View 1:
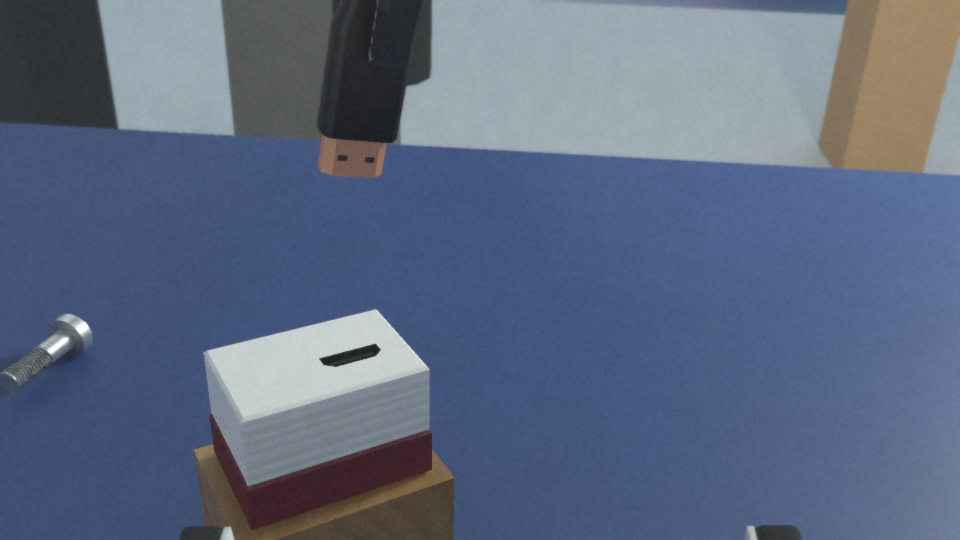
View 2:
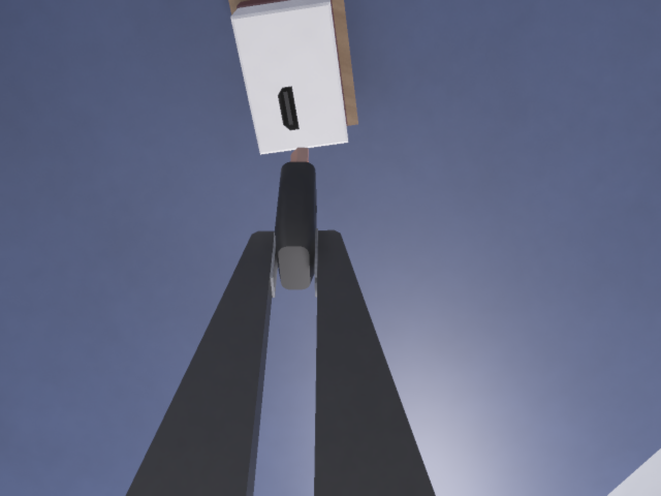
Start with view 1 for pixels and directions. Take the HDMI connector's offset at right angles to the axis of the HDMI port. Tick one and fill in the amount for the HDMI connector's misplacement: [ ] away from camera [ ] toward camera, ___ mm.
Away from camera, 6 mm

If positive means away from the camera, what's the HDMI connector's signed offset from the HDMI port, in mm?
+6 mm

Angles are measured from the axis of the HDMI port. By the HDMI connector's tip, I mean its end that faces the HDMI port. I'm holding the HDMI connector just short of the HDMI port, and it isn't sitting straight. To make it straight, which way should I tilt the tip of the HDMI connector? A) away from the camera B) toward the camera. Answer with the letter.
A

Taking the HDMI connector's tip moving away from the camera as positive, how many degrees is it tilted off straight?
-2°

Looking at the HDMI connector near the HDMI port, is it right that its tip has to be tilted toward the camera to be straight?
No

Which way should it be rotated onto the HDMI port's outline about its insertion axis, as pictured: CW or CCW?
CCW

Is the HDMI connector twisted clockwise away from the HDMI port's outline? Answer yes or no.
Yes

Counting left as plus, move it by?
1 mm

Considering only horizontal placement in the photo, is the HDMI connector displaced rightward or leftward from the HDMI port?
It's displaced rightward.

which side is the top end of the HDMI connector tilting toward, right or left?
right

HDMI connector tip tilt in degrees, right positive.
-11
